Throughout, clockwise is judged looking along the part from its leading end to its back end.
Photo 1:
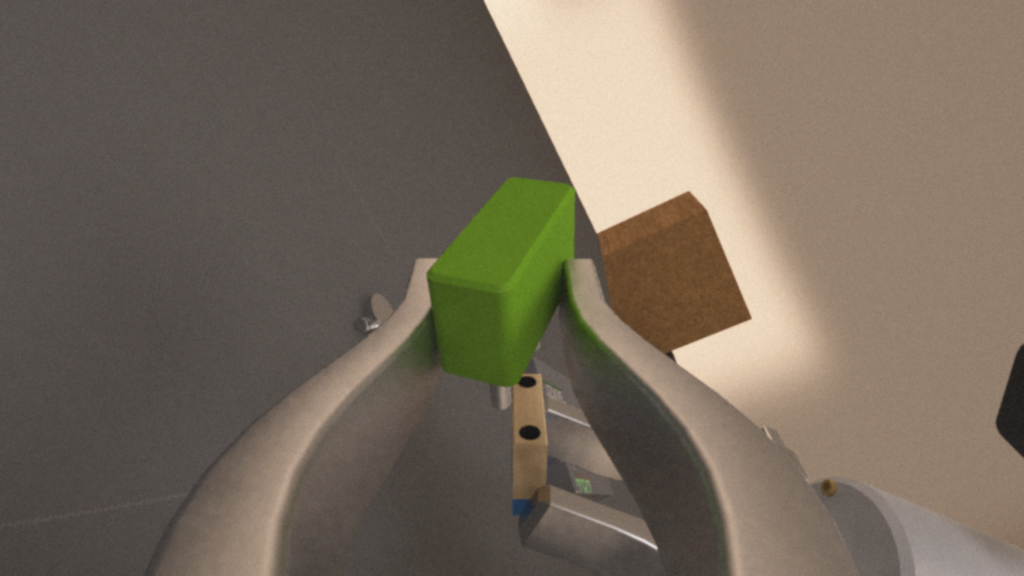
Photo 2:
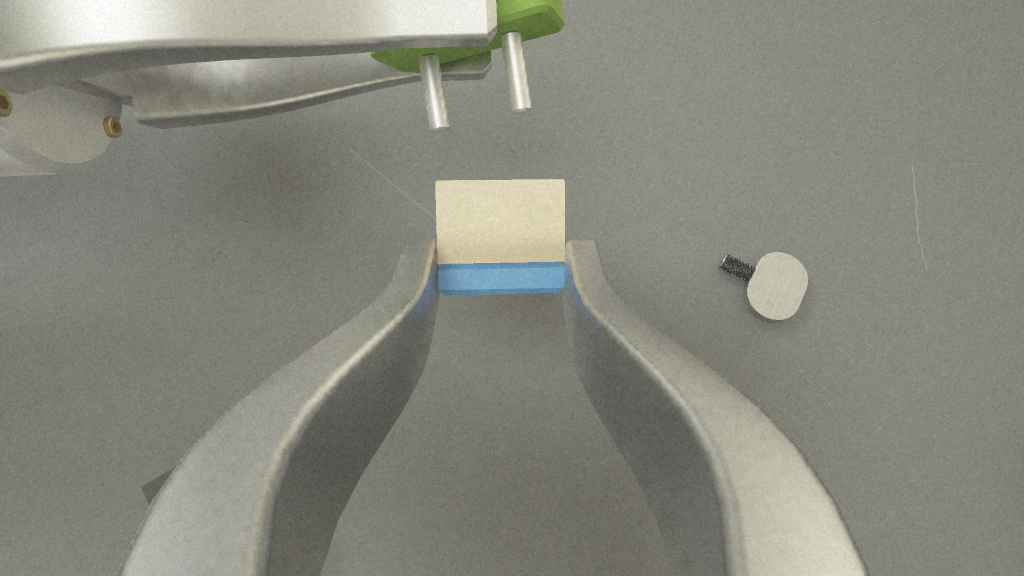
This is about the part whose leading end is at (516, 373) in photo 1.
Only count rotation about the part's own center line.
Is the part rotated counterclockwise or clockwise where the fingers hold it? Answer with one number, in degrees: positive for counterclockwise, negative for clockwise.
22
